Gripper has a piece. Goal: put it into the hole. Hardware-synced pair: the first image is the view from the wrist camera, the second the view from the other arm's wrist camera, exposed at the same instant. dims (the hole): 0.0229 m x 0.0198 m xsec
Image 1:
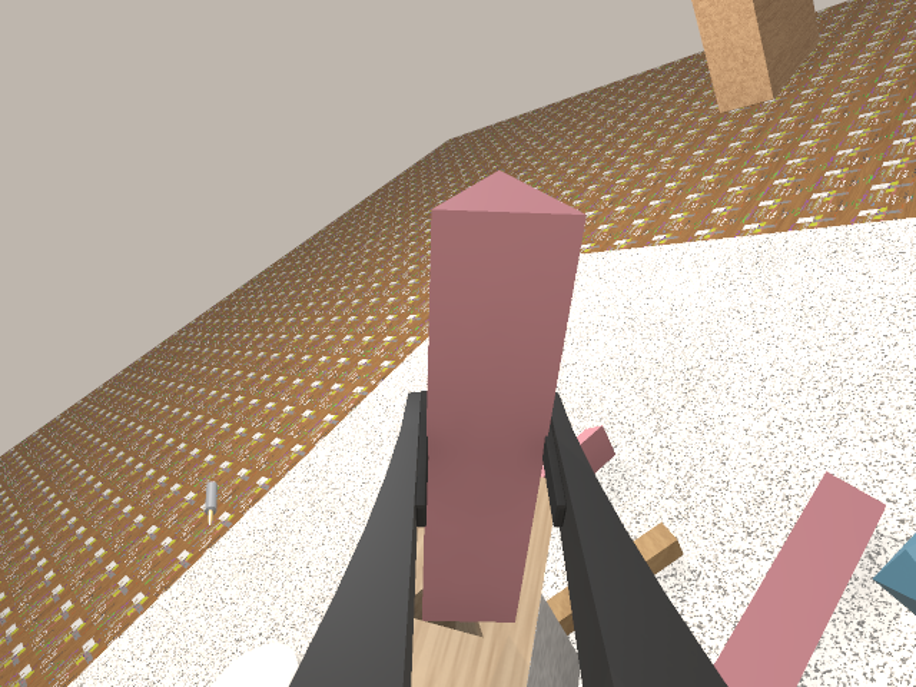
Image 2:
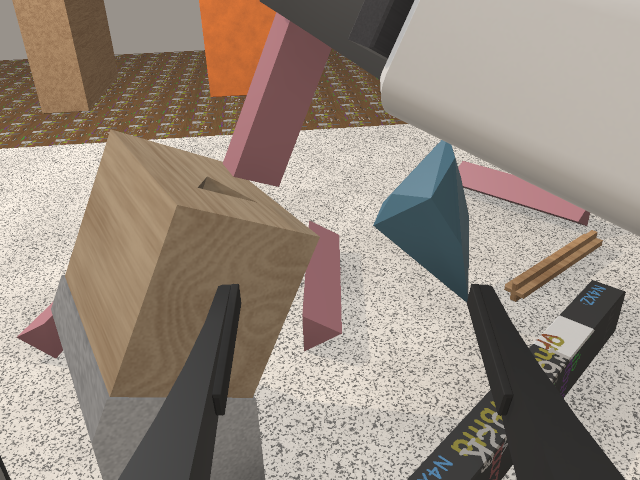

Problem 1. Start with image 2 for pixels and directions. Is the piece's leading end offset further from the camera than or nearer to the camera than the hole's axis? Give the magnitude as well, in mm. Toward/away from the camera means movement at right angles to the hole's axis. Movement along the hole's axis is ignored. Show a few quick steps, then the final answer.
Image 2: leading end at (245, 175), hole at (221, 188)
Image 1: leading end at (467, 597), hole at (445, 601)
Let g be the gap along the axis, d the offset away from image 2's camera, and s the offset to the right in image 2
s ≈ 6.0 mm
In image 2 it looks 7.0 mm out along the axis: 0.98 g + 0.21 d = 7.0
In image 1 it looks 5.5 mm across the axis (right is positive): 0.68 d + 0.74 s = 5.5
Solving: g = 6.8 mm, d = 1.6 mm
So: 1.6 mm further

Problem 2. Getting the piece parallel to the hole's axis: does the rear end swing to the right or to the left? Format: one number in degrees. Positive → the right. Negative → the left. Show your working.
Leading end at (245, 175)
50 mm back along its center line: (297, 32)
If it were straight, that would be at (299, 32)
The difference has a component of 1.2 px to the left
At about 3.14 px/mm, that's 1.2 / 3.14 = 0.4 mm
Its rear end leans asin(0.4 / 50) = 0° that way
So: 0

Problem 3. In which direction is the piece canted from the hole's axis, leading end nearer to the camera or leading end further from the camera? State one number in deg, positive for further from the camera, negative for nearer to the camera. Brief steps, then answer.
If it were straight, the piece would be seen about 80° from end-on
It's seen about 82° from end-on
Its rear end leans 82 - 80 = 2° further from the camera, so its leading end points nearer to the camera
So: -2

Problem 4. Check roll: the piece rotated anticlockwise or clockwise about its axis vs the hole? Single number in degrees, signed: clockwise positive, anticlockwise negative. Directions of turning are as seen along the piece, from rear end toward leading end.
-16

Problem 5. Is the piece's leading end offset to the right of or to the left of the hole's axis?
Right

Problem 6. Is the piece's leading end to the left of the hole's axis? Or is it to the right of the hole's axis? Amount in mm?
6.0 mm right
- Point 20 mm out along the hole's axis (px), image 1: (446, 553)
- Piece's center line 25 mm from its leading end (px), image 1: (474, 529)
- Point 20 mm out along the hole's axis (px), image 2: (241, 133)
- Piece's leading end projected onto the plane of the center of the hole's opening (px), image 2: (238, 194)
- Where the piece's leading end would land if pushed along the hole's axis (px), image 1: (466, 612)

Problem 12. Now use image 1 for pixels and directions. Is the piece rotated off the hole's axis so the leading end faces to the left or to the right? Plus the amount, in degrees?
1 degree left
